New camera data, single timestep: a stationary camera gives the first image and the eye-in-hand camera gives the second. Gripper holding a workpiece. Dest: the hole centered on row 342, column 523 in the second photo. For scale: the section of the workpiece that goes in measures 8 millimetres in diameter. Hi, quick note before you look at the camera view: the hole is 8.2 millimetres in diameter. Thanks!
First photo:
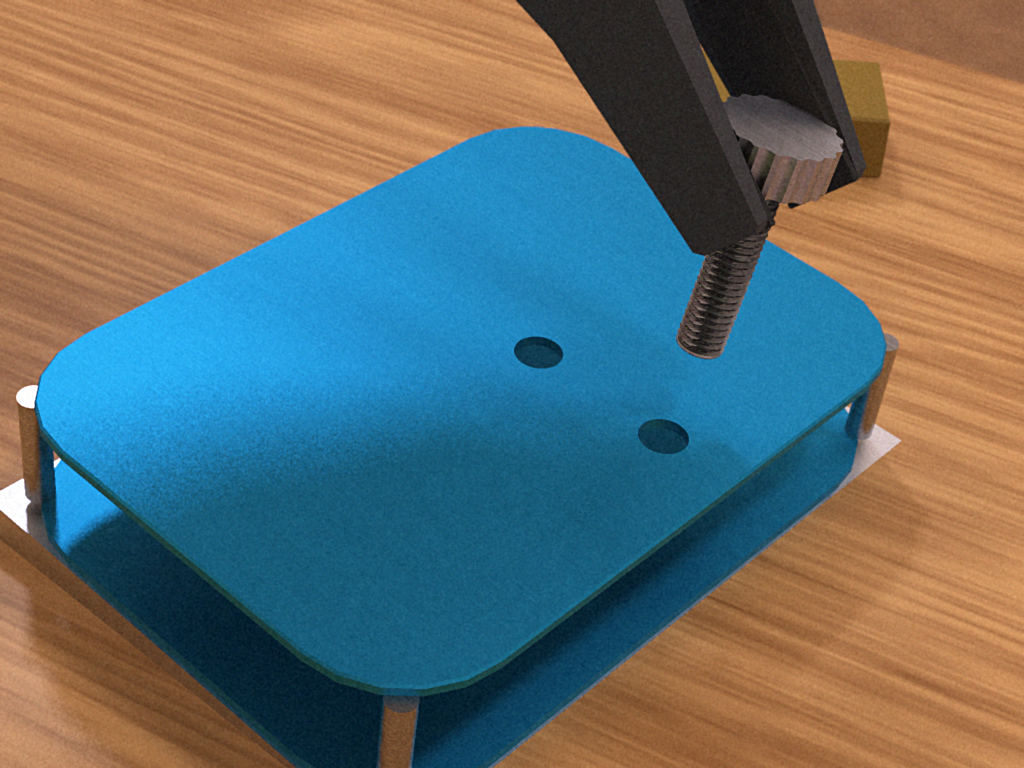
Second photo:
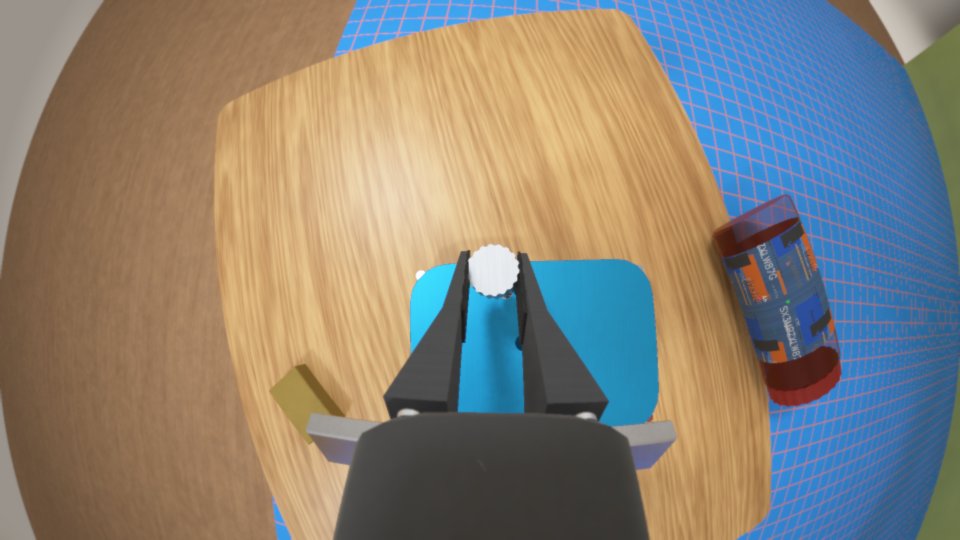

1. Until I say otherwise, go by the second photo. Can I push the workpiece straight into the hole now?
No. Tilt the workpiece's tail end 10.2 deg right, pivoting on its leading end. Shift the workpiece 9.6 mm right and 24.0 mm toward the bottom of the picture. Then push it straight in.
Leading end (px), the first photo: (698, 345)
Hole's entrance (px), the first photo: (538, 352)
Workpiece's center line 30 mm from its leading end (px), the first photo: (759, 183)
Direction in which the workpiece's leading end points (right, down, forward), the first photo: [-0.25, 0.80, 0.55]
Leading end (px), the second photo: (505, 290)
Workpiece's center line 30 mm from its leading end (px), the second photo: (496, 275)
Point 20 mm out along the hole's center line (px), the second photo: (528, 342)
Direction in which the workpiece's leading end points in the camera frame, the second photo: [0.18, 0.25, 0.95]
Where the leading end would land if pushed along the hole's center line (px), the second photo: (503, 294)
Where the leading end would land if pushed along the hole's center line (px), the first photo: (685, 404)
